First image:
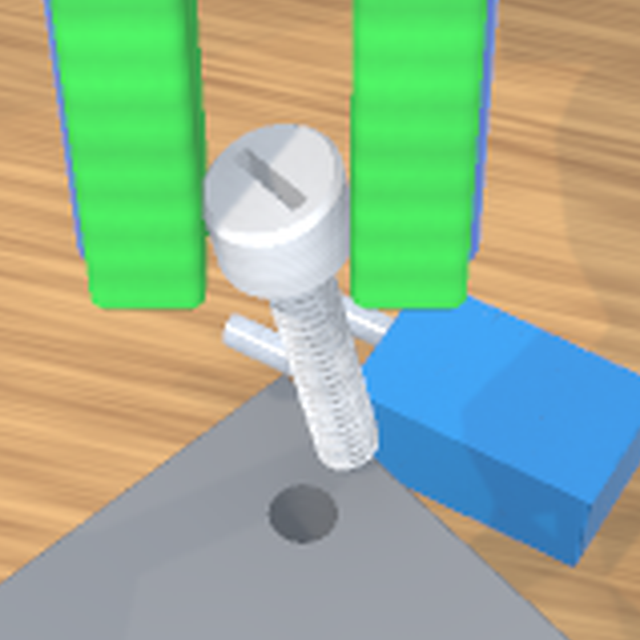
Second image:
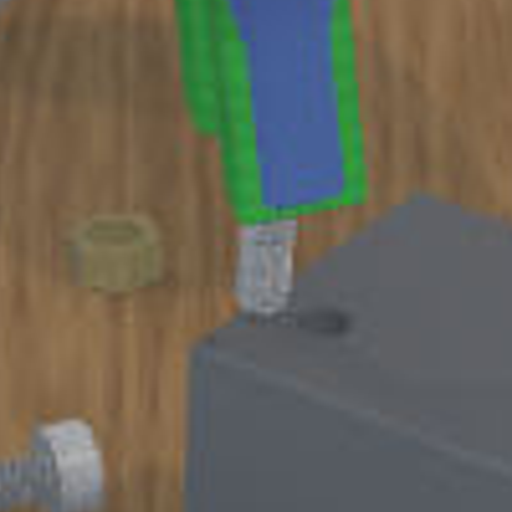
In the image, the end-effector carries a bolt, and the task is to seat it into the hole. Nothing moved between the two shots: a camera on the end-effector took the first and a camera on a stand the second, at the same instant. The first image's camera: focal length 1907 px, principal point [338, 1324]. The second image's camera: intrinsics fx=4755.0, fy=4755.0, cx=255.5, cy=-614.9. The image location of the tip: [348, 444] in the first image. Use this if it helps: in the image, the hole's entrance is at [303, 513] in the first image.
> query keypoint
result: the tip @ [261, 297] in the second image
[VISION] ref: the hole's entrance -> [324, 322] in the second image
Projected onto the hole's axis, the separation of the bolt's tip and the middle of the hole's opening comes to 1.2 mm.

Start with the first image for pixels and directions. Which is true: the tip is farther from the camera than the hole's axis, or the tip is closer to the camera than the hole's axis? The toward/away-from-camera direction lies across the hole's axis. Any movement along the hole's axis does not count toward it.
Farther
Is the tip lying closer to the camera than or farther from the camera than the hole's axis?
Farther
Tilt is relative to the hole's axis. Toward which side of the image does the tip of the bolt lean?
Right
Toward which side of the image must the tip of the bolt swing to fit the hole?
Left
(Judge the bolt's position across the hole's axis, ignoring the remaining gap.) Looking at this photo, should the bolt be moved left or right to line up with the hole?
It should be moved left.
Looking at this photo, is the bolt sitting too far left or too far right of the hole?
It's sitting too far right.
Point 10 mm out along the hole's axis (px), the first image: [300, 418]
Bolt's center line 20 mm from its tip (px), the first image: [286, 235]
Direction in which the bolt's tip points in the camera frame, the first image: [0.21, 0.25, 0.94]
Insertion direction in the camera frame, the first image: [0.00, 0.26, 0.96]
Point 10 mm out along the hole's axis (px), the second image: [328, 227]
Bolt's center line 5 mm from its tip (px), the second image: [265, 257]
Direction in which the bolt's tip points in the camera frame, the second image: [-0.08, 0.86, 0.51]
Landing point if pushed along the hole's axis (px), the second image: [260, 308]
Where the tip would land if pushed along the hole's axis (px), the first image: [348, 454]
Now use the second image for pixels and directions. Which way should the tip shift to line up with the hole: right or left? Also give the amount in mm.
Right, 6 mm
